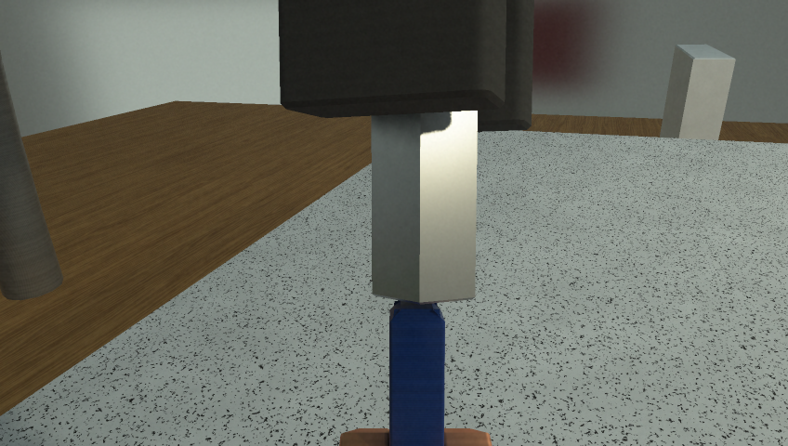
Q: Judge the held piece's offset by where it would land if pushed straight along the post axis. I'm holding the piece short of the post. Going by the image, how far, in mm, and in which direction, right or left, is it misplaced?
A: 1.1 mm, right
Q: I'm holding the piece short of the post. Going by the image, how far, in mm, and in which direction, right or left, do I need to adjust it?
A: 1.1 mm, left
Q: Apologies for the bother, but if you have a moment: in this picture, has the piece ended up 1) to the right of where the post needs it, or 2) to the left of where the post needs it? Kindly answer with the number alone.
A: 1
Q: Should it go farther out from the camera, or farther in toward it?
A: Farther in toward the camera, 1.5 mm.
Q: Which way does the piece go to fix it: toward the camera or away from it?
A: Toward the camera, 1.5 mm.
